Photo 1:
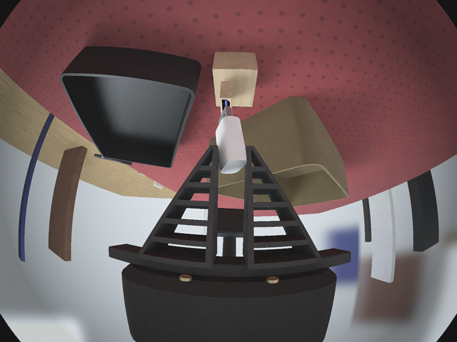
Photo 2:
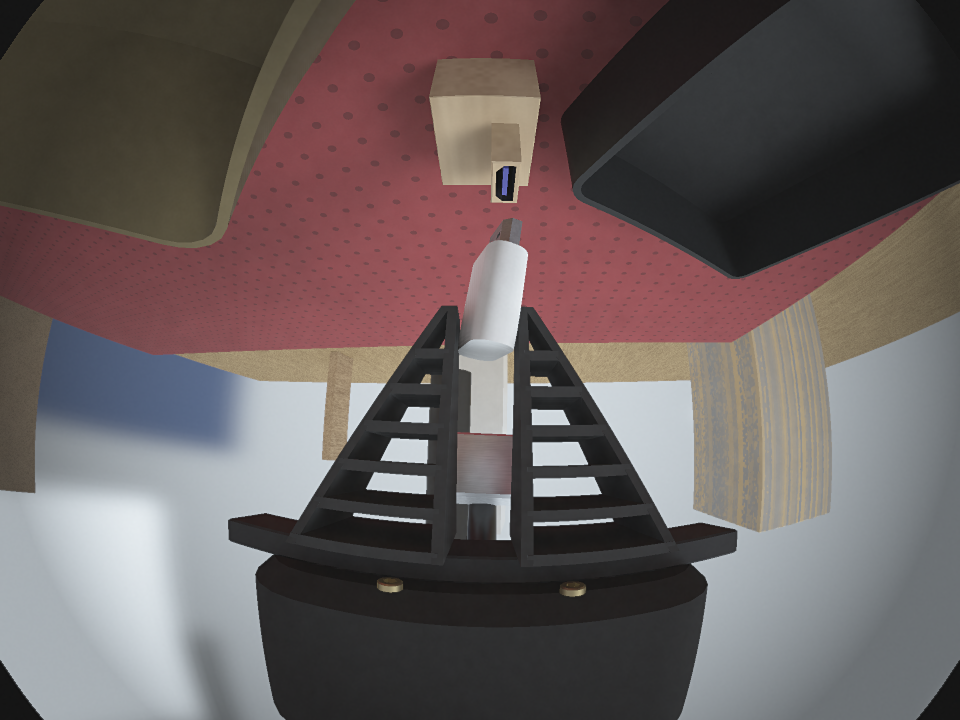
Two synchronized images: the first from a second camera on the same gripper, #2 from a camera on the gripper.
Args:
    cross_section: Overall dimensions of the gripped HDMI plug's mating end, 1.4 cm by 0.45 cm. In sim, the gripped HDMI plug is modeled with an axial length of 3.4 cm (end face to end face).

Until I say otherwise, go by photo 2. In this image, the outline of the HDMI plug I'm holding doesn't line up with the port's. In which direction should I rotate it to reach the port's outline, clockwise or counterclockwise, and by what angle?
Counterclockwise, 19.4°.

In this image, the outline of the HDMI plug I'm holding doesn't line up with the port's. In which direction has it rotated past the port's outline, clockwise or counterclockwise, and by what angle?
Clockwise, 19.4°.

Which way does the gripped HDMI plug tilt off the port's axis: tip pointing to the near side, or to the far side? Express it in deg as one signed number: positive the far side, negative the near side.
1.0

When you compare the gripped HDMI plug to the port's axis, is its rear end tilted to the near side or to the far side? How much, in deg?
1.0° to the near side

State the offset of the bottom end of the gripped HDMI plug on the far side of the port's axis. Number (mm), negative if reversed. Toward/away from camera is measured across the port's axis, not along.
7

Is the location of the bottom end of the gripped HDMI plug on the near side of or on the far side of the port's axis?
Far side
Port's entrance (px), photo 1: (226, 107)
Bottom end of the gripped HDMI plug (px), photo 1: (225, 113)
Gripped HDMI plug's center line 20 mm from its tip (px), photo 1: (229, 142)
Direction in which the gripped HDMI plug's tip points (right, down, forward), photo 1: [-0.12, -0.94, 0.33]
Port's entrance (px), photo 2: (505, 184)
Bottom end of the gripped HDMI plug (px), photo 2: (504, 231)
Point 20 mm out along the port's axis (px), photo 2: (506, 245)
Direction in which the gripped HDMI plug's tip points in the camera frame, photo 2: [0.17, -0.96, 0.24]
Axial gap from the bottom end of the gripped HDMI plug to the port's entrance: 11 mm
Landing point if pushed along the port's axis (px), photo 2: (503, 199)
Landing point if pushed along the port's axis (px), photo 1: (225, 100)
